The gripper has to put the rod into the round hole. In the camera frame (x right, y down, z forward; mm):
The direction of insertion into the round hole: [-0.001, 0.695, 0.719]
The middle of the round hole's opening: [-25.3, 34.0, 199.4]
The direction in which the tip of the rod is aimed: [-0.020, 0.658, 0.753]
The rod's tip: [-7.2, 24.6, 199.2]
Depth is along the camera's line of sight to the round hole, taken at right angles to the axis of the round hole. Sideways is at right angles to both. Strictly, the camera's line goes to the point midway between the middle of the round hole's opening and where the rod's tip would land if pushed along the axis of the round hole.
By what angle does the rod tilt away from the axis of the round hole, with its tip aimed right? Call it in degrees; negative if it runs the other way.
-1
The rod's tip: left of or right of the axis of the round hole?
Right
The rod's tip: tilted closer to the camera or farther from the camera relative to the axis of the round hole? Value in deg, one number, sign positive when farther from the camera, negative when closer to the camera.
3
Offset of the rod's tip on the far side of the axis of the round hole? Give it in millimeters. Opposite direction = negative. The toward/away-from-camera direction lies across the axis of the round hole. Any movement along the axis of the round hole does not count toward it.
4.1
